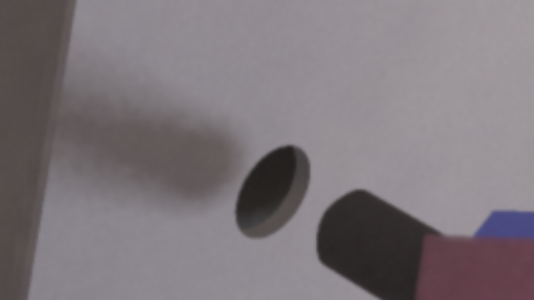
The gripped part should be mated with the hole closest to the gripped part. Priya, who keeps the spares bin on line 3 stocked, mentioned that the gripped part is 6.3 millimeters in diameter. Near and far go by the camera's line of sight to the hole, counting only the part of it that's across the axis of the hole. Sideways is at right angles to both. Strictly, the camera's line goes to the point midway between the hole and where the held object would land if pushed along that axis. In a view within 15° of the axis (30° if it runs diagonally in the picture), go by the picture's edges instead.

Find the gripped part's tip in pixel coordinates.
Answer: [336, 222]

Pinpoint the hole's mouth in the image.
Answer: [273, 192]

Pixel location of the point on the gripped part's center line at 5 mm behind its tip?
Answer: [384, 250]

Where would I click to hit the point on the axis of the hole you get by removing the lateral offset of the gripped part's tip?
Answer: [325, 224]

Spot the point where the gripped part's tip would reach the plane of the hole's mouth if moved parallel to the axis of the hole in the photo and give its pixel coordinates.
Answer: [285, 190]

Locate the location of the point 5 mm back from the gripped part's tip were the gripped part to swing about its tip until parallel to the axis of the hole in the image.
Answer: [383, 251]

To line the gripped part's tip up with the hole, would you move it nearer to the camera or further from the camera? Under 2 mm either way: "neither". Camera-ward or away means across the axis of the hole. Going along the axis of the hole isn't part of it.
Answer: neither

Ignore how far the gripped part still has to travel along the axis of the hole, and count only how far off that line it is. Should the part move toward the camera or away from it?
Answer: toward

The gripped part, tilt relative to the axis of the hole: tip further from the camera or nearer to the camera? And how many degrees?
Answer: Nearer, 1 degree
